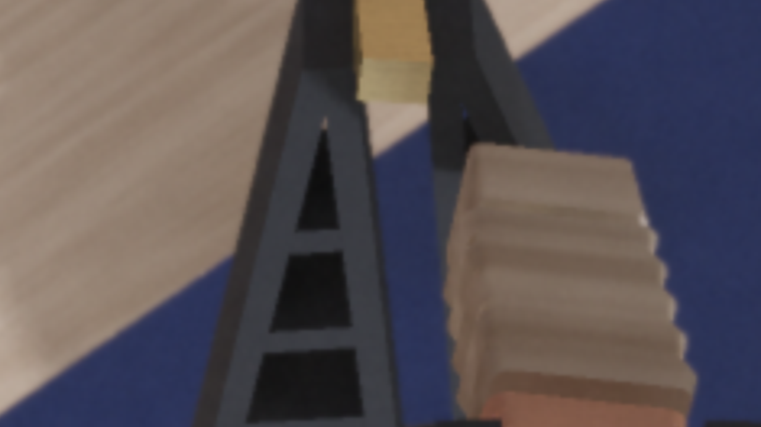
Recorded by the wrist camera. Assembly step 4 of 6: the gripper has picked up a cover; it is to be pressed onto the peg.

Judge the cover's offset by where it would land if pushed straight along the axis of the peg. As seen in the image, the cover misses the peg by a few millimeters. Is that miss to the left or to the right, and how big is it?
To the right, 10.1 mm
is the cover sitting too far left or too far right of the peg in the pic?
too far right
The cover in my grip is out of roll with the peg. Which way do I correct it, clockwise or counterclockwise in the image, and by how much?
Counterclockwise, by 4°.
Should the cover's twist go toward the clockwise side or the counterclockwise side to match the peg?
counterclockwise
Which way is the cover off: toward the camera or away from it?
Away from the camera, 14.4 mm.
